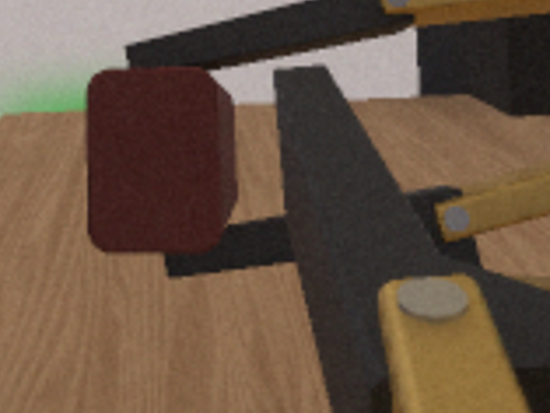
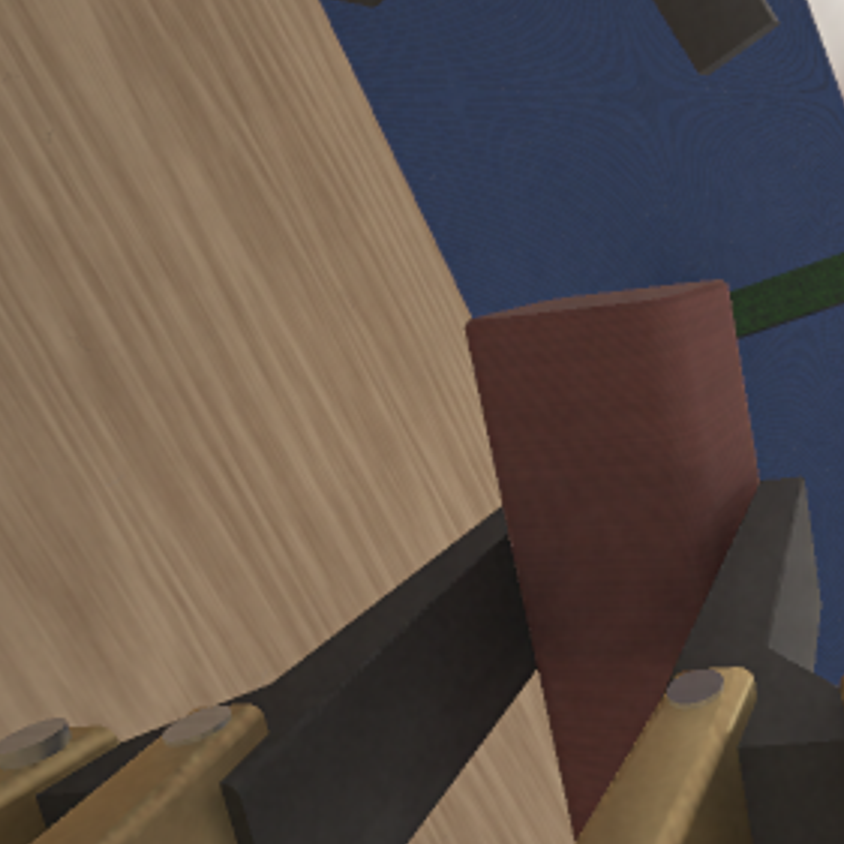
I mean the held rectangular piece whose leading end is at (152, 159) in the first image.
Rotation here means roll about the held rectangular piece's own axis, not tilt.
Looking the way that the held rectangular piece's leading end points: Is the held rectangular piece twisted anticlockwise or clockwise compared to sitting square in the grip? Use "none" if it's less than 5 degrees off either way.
Anticlockwise

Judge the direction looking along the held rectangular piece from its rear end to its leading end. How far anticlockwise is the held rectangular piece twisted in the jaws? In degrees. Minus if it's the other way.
10

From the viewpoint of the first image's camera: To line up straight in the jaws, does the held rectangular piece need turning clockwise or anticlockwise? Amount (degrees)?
Anticlockwise, 10 degrees

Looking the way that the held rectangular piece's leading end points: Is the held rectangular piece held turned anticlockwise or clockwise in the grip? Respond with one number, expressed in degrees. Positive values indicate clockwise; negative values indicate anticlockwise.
-10
